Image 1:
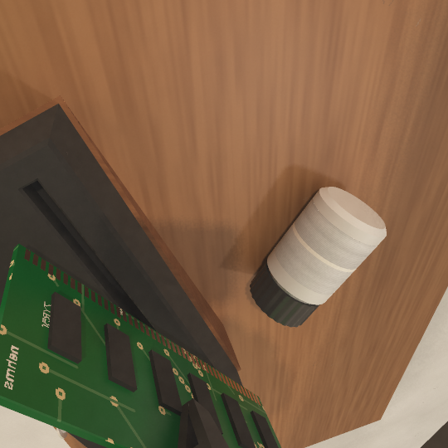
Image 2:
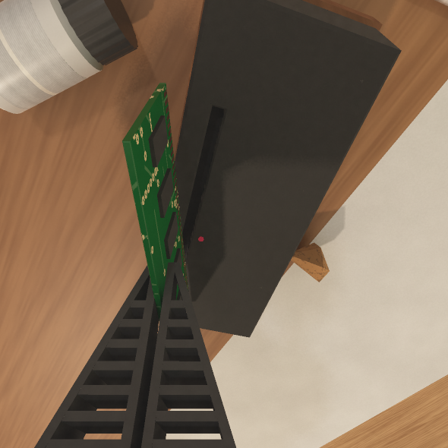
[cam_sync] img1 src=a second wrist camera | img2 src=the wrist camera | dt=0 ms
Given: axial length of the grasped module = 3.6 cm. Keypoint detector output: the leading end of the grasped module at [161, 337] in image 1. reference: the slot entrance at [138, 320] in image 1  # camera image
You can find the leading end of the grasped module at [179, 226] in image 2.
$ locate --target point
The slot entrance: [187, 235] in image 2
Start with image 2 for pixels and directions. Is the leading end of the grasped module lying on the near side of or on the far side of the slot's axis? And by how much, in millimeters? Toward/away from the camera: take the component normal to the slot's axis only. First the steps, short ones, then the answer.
Image 2: leading end at [179, 226], slot at [187, 235]
Image 1: leading end at [161, 337], slot at [138, 320]
Let g be the gap along the axis, d the offset away from image 2's camera, and s the offset to the right in image 2
s ≈ -3.2 mm
In image 2 it looks -2.5 mm out along the axis: 0.62 g + 0.78 d + 0.01 s = -2.5
In image 1 it looks 5.4 mm out along the axis: 0.7 g - 0.64 d + 0.31 s = 5.4
Solving: g = 3.6 mm, d = -6.0 mm
So: Near side, 6.0 mm
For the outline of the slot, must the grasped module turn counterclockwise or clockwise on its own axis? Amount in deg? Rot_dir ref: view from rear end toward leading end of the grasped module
Clockwise, 16°
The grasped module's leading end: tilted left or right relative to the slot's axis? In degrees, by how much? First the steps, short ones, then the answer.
Leading end at [179, 226]
30 mm back along its center line: [162, 287]
If it were straight, that would be at [166, 289]
The difference has a component of 4.2 px left
At about 3.56 px/mm, that's 4.2 / 3.56 = 1.2 mm
Its rear end leans asin(1.2 / 30) = 2° that way, so its leading end points right
So: Right, 2°
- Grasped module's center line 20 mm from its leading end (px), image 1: [177, 403]
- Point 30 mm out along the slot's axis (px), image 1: [152, 427]
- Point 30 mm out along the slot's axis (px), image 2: [176, 295]
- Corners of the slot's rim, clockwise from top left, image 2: [211, 107], [224, 111], [171, 314], [163, 313]
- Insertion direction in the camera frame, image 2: [0.01, -0.71, 0.71]
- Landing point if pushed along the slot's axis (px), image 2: [180, 220]
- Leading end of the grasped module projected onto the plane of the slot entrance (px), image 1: [159, 327]
